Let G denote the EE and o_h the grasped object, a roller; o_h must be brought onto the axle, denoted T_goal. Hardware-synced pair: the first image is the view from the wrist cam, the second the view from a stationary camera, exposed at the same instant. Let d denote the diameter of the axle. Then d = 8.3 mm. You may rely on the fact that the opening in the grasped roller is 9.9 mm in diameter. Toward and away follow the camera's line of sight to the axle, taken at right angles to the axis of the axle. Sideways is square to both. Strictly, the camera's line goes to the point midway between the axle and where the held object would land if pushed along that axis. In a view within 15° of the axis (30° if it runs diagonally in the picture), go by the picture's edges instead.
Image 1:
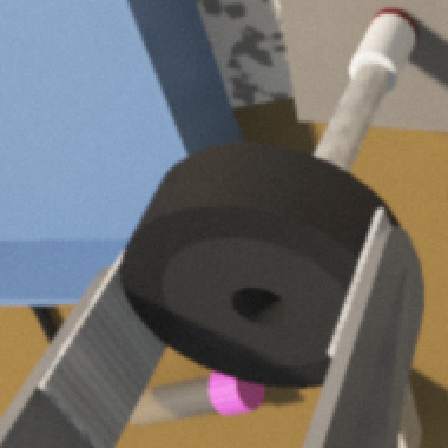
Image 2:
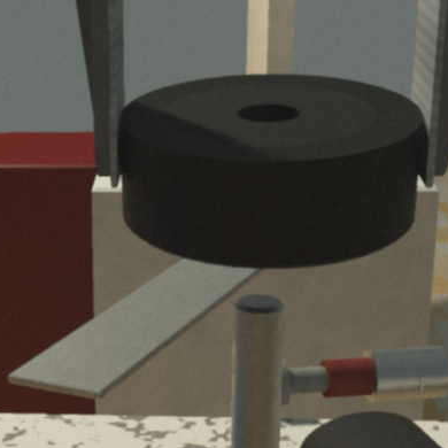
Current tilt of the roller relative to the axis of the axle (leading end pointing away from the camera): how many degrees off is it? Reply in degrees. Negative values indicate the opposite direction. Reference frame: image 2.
6
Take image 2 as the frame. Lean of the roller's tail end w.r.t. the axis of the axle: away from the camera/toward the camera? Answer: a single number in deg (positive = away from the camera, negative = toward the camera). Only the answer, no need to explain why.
-6
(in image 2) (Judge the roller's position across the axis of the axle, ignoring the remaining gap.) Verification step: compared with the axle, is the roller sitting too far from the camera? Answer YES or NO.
YES
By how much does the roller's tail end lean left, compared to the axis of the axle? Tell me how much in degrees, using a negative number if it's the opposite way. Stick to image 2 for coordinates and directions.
0
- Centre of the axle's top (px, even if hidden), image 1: (308, 213)
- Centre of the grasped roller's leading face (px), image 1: (285, 240)
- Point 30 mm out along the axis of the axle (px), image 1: (262, 311)
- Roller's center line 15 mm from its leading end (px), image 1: (263, 298)
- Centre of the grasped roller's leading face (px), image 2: (266, 213)
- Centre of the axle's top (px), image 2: (259, 300)
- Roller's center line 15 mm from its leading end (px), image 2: (268, 125)
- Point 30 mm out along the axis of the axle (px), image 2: (264, 120)
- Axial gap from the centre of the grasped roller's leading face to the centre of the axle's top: 14 mm
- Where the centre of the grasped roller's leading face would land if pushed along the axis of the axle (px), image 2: (263, 293)
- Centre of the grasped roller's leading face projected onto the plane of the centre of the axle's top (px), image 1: (305, 198)
